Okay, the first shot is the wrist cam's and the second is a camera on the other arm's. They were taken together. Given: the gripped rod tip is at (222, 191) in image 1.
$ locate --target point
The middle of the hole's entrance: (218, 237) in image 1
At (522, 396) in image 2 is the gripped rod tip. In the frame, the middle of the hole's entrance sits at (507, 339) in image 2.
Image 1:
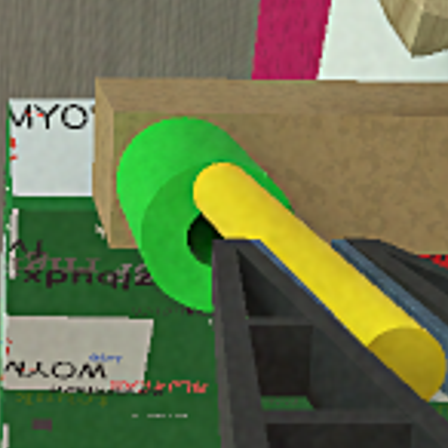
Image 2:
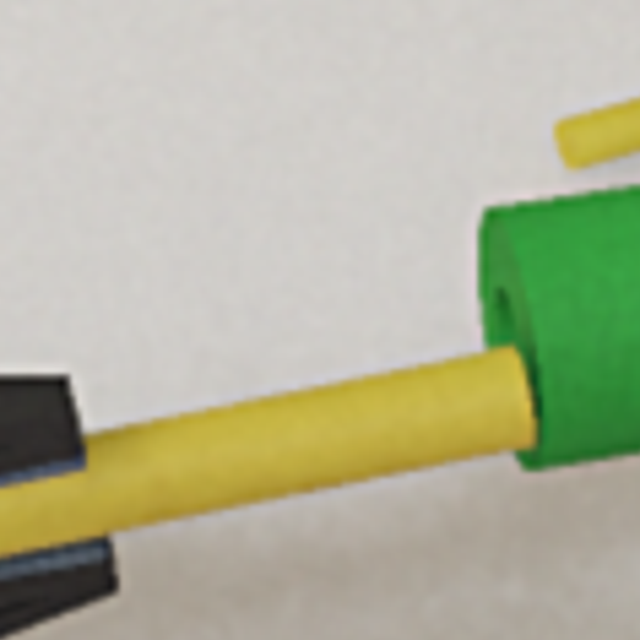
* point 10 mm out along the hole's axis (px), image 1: (234, 262)
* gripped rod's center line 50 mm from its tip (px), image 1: (388, 355)
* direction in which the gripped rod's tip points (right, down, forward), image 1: [0.00, -0.18, 0.98]
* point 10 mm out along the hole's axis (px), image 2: (351, 364)
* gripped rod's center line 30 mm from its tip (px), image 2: (38, 495)
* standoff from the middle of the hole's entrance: 0 mm
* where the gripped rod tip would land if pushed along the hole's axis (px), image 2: (528, 395)
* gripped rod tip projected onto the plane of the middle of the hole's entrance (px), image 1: (221, 190)
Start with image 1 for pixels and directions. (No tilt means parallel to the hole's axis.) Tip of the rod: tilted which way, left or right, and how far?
4° to the left
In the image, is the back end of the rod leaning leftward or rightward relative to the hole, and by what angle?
Rightward, 4°
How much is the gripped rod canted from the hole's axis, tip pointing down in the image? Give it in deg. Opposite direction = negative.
-1
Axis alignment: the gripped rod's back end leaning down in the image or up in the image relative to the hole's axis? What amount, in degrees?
down, 1°
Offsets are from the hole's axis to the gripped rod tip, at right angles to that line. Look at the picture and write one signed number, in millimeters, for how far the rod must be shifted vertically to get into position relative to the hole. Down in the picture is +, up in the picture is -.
+5 mm
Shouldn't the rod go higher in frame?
No
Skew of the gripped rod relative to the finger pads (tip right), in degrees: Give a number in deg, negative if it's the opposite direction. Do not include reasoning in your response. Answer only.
0
